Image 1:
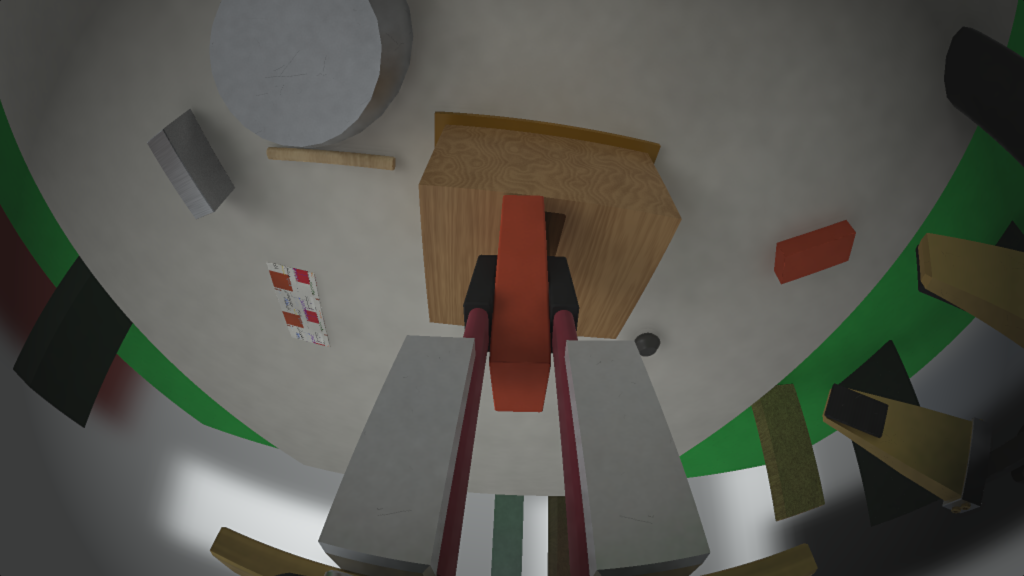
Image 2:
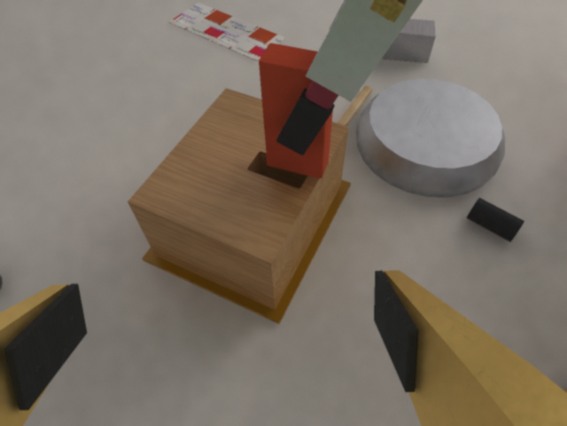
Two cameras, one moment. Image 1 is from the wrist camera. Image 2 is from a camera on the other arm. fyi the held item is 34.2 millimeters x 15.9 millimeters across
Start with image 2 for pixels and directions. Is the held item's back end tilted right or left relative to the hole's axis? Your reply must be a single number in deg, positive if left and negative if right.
1
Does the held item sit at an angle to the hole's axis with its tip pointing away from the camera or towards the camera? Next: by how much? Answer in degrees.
0°
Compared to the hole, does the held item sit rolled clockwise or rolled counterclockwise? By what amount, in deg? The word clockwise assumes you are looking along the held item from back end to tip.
7° counterclockwise
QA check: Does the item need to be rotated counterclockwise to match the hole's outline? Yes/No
No
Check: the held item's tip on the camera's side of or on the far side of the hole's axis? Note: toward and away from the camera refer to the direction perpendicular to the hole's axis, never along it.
far side
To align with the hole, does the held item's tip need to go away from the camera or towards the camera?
towards
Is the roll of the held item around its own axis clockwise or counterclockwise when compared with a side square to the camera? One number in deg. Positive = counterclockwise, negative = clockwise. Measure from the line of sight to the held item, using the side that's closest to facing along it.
-18
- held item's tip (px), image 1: x=522, y=228
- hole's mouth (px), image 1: x=539, y=243
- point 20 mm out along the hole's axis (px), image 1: x=539, y=277
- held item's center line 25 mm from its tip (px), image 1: x=521, y=272
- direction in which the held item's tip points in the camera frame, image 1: [0.03, -0.76, 0.65]
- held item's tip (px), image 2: x=297, y=162
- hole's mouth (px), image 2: x=279, y=169
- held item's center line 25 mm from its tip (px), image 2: x=298, y=132
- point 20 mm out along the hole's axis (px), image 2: x=278, y=145
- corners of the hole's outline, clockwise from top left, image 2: x=259, y=150, x=311, y=169, x=299, y=189, x=246, y=169
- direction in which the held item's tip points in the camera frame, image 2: [0.03, 0.58, 0.81]
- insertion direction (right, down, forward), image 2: [0.02, 0.58, 0.81]
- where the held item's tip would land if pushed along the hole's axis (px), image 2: x=297, y=164
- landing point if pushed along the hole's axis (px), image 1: x=522, y=226
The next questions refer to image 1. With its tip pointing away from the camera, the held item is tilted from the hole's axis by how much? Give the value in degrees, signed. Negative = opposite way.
-1
